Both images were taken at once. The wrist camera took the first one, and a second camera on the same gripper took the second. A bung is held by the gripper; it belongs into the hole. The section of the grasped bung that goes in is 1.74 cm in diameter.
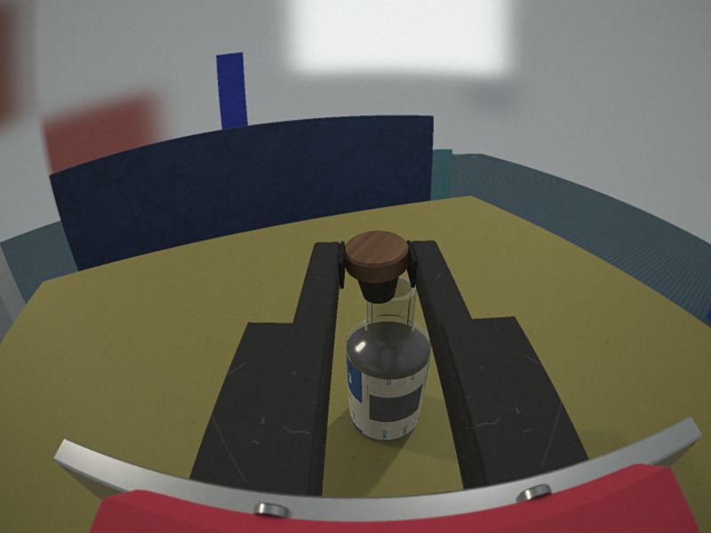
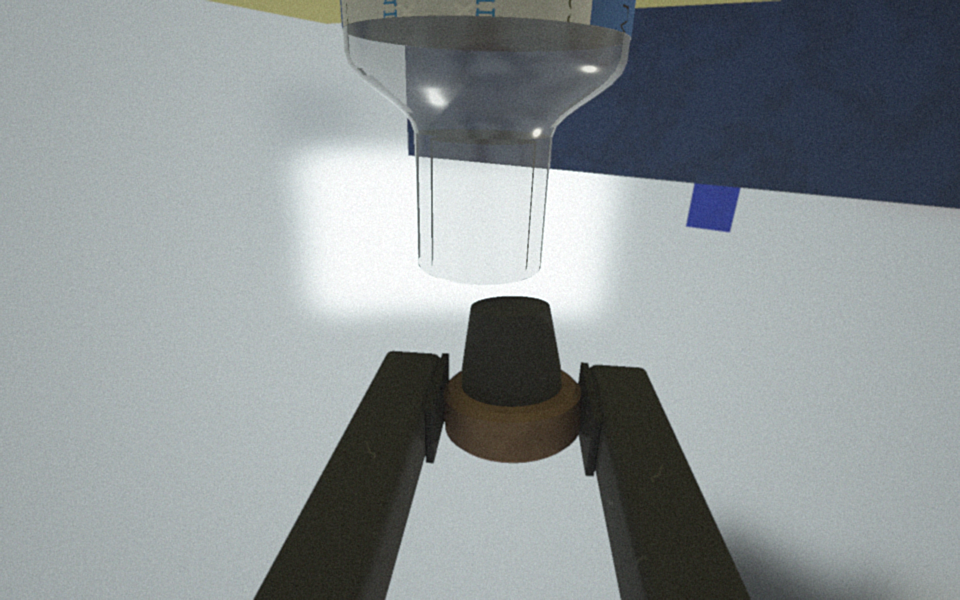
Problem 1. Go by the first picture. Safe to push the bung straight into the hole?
Not yet. Tilt the bung's tail end 3 degrees to the right and 8 degrees further from the camera, pivoting on its leading end. Move the bung 5 mm to the right and 11 mm further from the camera. Then push it straight in.
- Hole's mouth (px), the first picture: x=391, y=286
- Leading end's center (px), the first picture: x=378, y=292
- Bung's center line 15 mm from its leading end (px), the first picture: x=376, y=263
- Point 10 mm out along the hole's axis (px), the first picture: x=392, y=267
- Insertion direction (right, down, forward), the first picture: [0.02, 0.87, 0.49]
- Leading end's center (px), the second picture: x=510, y=305
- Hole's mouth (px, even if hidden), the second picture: x=479, y=263
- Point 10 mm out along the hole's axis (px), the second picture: x=478, y=312
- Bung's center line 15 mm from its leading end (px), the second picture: x=511, y=386
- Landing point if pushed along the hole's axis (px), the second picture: x=511, y=285
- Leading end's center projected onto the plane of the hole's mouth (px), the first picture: x=378, y=299
